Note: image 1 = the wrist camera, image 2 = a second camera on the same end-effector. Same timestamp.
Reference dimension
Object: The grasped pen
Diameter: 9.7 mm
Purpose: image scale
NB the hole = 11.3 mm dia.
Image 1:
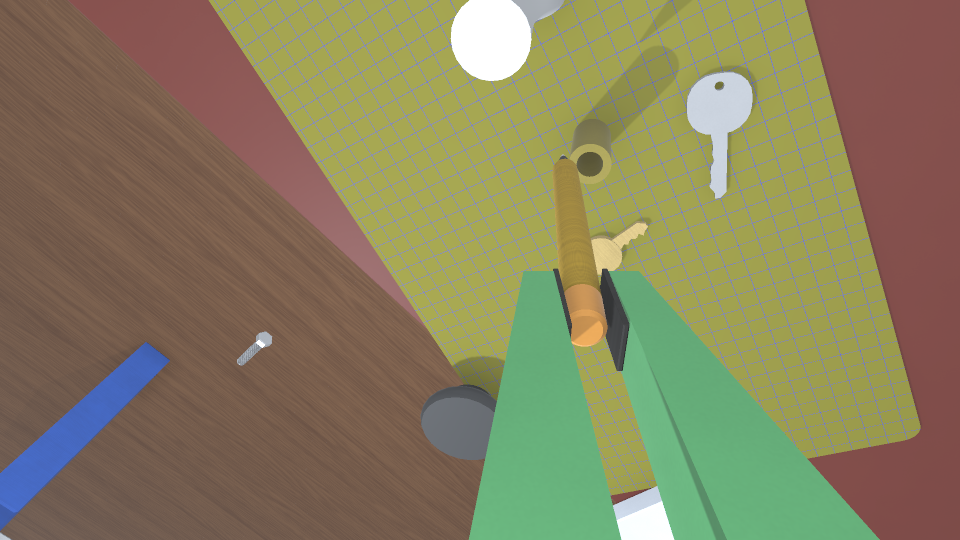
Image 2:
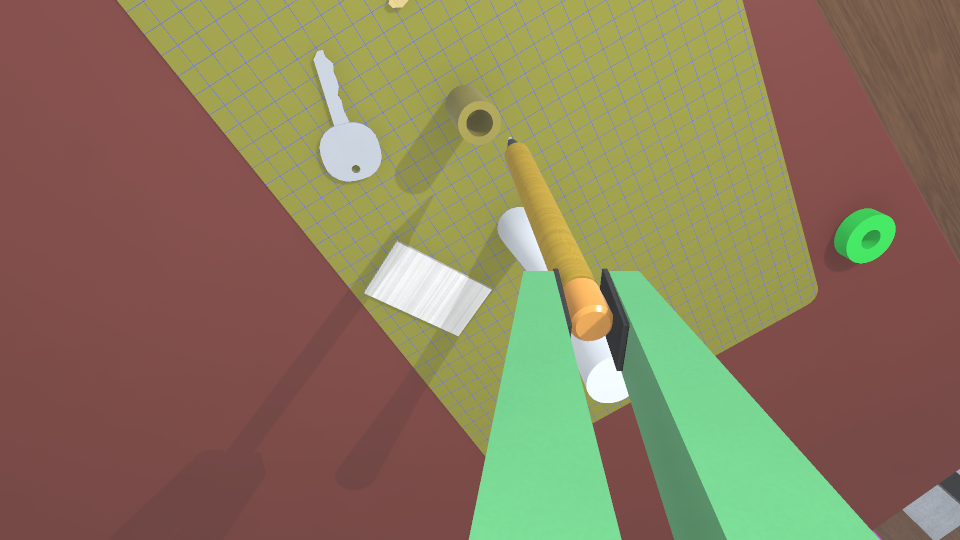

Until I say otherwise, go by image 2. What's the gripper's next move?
Swing the grasped pen's rear end 6° right and 3° up in the image, pivoting on its leading end. Move the grasped pen 12 mm left and 5 mm up in the image. Then guide it straight in.
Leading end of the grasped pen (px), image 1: x=562, y=155
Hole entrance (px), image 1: x=589, y=164
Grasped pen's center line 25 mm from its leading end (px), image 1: x=565, y=174
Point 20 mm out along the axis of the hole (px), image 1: x=588, y=181
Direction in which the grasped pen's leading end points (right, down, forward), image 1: [0.09, -0.46, 0.88]
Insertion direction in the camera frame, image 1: [0.19, -0.50, 0.84]
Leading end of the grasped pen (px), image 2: x=509, y=138
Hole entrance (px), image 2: x=479, y=123
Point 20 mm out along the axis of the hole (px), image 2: x=489, y=135
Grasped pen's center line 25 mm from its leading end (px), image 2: x=518, y=158
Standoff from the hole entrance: 6 mm
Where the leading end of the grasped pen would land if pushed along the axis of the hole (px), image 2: x=506, y=134
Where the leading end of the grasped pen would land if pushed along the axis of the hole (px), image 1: x=563, y=150

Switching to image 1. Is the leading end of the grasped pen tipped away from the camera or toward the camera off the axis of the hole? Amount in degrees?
3° away

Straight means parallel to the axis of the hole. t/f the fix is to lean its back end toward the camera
false
